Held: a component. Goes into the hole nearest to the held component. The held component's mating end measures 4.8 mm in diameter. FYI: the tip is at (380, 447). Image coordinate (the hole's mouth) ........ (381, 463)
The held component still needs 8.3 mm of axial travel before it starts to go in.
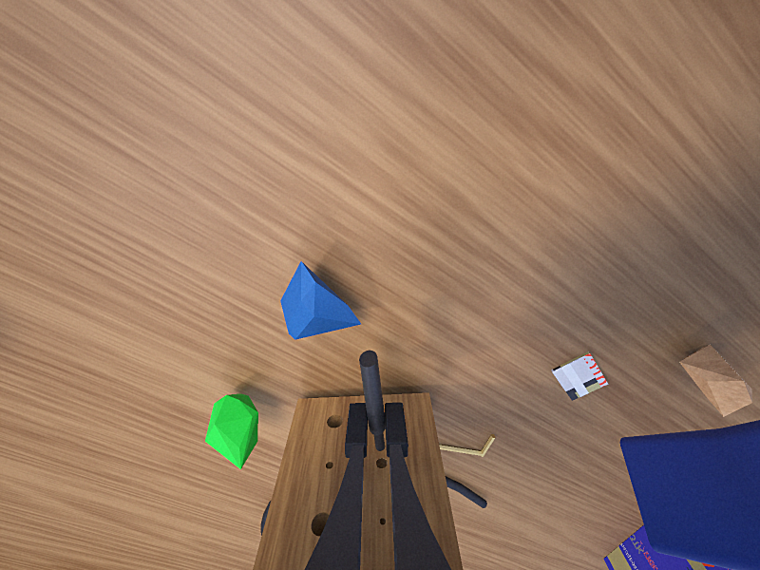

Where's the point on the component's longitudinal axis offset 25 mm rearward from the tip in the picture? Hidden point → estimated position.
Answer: (375, 407)
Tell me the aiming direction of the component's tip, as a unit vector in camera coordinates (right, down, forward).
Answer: [0.10, 0.92, 0.37]
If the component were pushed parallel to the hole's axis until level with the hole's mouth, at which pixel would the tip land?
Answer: (381, 457)
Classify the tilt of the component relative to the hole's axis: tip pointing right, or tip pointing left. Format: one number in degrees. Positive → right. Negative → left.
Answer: 3
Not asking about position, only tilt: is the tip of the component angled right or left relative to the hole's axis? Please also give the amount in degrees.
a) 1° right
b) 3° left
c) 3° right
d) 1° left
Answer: c
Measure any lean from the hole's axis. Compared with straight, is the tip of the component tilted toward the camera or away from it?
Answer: The tip is tilted 7° toward the camera.
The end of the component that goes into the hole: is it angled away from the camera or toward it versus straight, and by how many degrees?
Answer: Toward the camera, 7°
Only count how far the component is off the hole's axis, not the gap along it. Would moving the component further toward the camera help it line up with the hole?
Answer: Yes
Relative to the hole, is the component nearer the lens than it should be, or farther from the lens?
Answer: Farther
